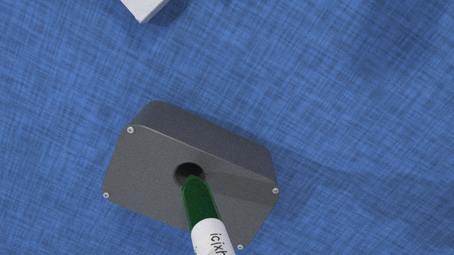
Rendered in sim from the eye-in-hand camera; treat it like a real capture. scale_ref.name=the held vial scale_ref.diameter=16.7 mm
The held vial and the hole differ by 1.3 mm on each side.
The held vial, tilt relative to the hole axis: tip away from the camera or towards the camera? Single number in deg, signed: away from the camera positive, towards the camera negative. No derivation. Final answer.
5
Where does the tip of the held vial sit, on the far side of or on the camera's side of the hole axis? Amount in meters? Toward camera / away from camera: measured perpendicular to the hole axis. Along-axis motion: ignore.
camera's side, 0.0004 m
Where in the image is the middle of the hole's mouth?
(189, 176)
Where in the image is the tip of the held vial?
(191, 177)
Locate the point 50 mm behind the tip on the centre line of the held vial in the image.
(207, 229)
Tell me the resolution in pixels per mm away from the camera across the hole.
1.3
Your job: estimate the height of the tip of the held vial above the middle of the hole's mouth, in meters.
0.0008 m
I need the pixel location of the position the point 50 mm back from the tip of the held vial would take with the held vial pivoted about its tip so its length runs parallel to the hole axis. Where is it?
(176, 232)
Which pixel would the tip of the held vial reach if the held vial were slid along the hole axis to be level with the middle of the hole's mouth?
(191, 176)
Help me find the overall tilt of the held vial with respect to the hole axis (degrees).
17°
